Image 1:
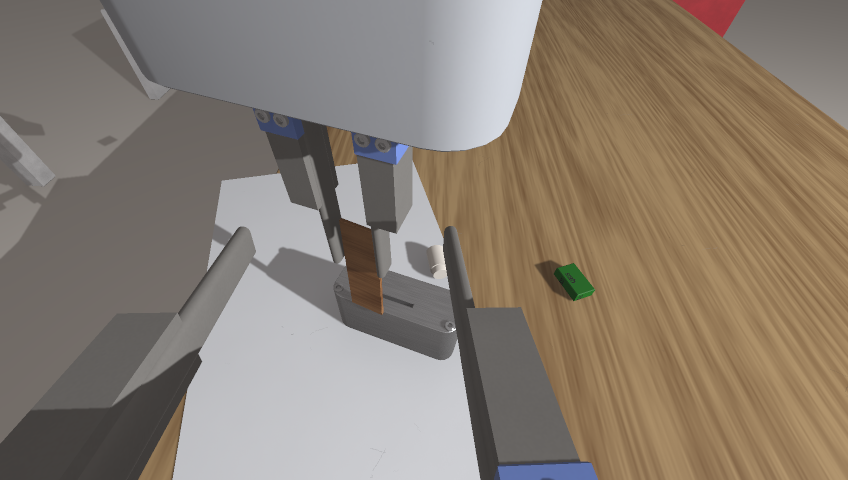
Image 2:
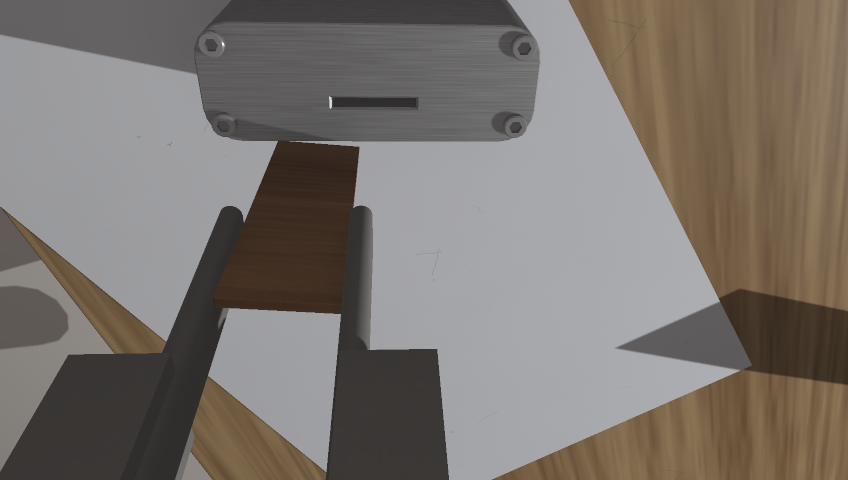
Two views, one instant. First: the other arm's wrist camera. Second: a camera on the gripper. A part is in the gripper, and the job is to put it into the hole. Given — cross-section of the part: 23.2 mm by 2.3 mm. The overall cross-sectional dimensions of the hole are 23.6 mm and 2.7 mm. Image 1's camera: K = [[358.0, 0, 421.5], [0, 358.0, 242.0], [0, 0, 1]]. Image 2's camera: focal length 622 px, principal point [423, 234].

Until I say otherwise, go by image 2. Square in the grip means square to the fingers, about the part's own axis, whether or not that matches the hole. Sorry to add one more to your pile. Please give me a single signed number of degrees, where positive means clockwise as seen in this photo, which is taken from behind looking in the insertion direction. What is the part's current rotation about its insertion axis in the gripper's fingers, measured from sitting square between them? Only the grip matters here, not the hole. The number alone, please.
4.7
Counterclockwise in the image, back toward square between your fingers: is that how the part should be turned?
Yes
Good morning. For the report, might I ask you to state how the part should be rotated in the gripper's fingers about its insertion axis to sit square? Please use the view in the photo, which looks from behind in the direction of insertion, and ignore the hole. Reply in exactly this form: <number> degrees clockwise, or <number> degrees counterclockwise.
4.7 degrees counterclockwise
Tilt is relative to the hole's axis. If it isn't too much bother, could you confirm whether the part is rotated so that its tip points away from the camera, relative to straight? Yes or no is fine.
Yes
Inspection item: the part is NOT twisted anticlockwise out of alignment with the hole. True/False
True
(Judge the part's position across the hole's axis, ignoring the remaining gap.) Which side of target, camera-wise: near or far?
Far.
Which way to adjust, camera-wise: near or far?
Near.
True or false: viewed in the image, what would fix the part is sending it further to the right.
True
